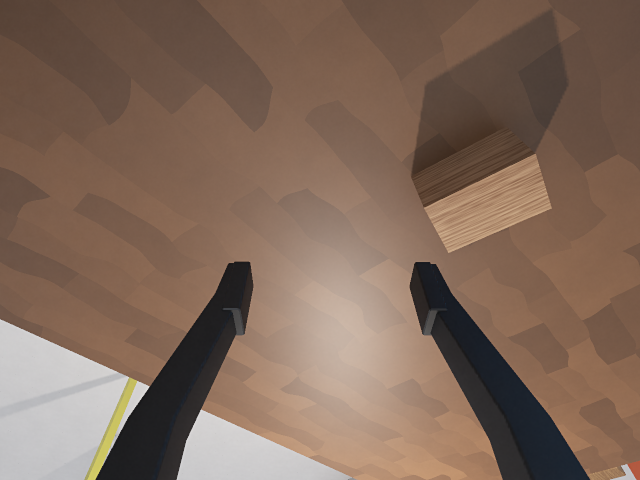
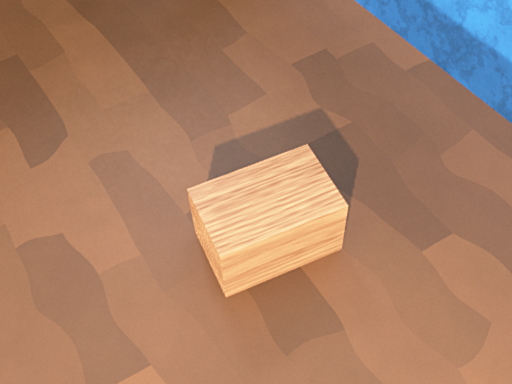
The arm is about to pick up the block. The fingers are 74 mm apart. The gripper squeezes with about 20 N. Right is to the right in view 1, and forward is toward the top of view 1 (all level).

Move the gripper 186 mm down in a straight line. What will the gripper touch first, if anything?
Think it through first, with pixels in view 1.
Path of the gripper's tip: [332, 274] to [324, 125]
Height above the table: 201 mm to 16 mm
Nothing is in the way.
Answer: Nothing
